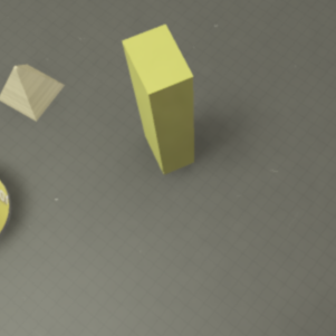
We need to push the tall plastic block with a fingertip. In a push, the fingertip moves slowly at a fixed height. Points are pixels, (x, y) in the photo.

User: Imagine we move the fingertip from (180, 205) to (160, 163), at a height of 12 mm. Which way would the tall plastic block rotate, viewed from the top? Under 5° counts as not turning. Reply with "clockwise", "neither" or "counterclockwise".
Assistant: clockwise
